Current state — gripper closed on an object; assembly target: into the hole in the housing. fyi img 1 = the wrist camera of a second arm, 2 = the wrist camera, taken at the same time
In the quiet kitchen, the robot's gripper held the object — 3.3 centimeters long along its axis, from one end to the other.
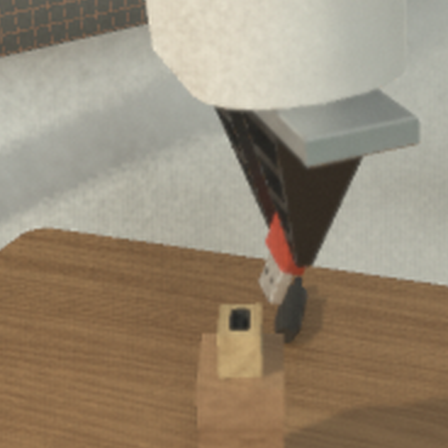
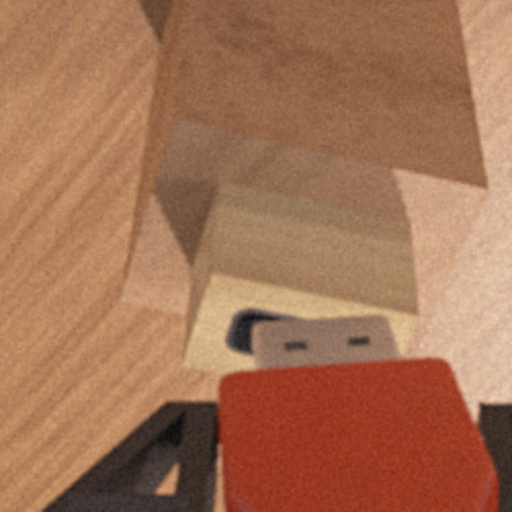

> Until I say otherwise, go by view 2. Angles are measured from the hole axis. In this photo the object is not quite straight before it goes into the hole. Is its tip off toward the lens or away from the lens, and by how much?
Away from the lens, 19.4°

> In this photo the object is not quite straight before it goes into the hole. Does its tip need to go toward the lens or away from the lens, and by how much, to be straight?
Toward the lens, 19.4°

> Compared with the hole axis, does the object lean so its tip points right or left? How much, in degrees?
5.2° left

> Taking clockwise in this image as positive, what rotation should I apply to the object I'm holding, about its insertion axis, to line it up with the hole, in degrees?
+16.6°

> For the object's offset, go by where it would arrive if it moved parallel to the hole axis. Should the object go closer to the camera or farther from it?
Farther

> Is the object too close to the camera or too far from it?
Too close

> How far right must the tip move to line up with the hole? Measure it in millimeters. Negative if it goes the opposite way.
-2

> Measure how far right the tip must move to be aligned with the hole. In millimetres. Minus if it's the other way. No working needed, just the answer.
-2
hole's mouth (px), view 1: [239, 319]
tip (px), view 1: [269, 293]
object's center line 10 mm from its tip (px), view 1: [282, 261]
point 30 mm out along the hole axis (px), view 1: [236, 219]
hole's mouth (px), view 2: [299, 341]
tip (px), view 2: [321, 339]
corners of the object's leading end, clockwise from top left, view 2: [252, 321], [389, 311], [390, 356], [253, 366]
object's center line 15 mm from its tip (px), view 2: [341, 427]
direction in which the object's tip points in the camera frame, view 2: [-0.10, -0.22, 0.97]
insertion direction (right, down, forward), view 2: [-0.01, -0.53, 0.85]
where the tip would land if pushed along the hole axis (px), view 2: [320, 273]
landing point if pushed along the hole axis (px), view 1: [270, 318]
